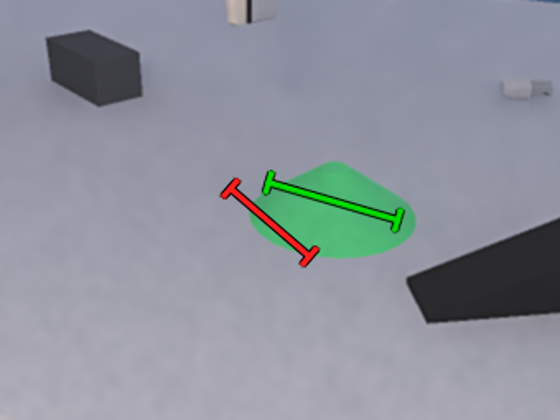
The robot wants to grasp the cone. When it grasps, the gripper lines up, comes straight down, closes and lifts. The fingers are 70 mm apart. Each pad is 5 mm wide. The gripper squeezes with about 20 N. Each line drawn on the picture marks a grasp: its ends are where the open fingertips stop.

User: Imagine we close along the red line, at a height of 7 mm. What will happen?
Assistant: The fingers miss it, and close on air.
